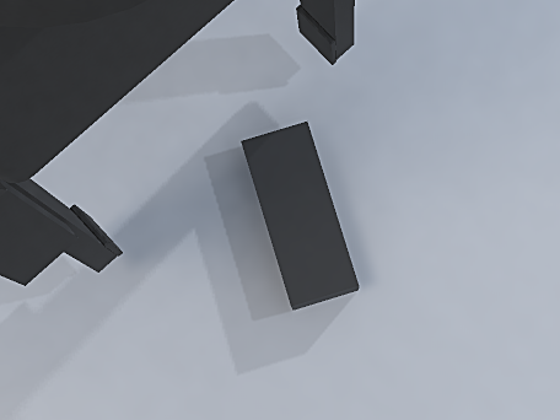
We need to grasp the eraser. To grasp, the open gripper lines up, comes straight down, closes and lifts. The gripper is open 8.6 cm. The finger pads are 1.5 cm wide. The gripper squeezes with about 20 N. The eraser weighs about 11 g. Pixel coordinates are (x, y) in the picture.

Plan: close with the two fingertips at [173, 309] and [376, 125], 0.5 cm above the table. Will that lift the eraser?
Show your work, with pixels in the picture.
Way in: clear.
The fingers overlap it by 0.7 cm from their tips.
Width at the pads: 2.6 cm
Once gripped, the pads press on it head-on.
Weight: about 11 g
Center of mass: [300, 216], 0.6 cm horizontally from the middle of where it's gripped
The pads can hold that.
Answer: Yes.
